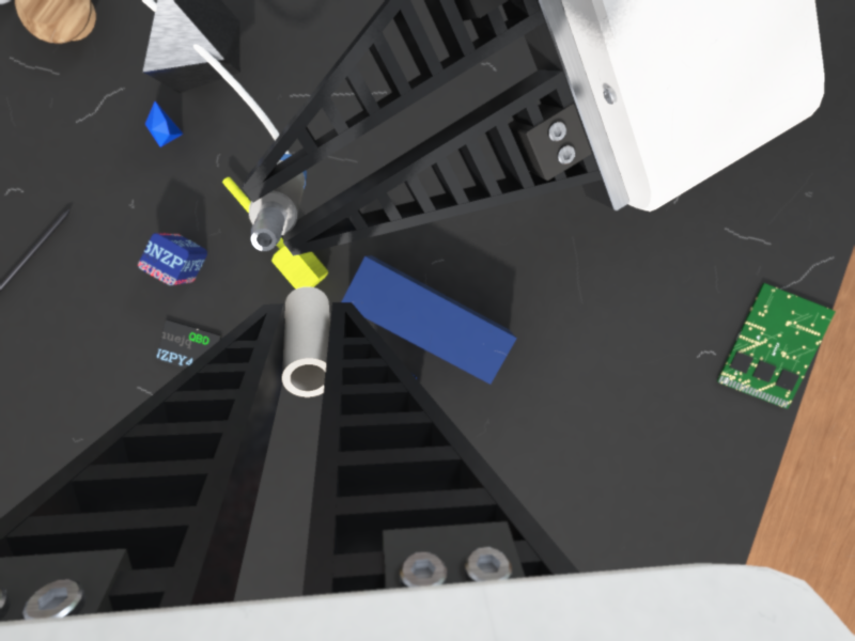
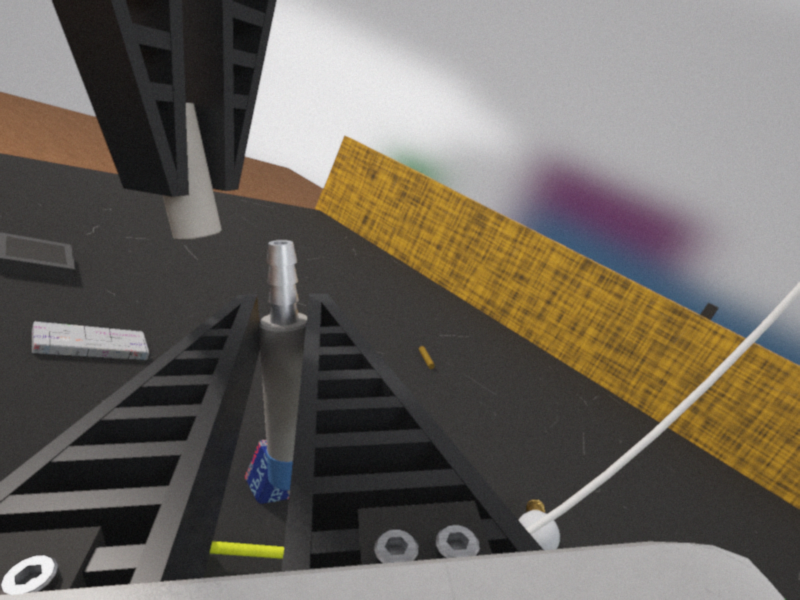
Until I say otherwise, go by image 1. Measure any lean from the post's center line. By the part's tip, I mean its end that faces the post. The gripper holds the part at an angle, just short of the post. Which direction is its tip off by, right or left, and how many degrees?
Left, 5 degrees
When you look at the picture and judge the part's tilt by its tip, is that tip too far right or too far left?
The tip is too far left.
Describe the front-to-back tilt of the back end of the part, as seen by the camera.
Leaning away from the camera
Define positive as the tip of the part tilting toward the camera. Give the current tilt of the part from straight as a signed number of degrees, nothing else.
6
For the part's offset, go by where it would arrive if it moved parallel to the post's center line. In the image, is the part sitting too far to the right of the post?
Yes
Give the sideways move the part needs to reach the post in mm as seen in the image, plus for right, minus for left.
-15 mm
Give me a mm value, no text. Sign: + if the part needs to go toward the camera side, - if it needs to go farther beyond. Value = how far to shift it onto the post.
15
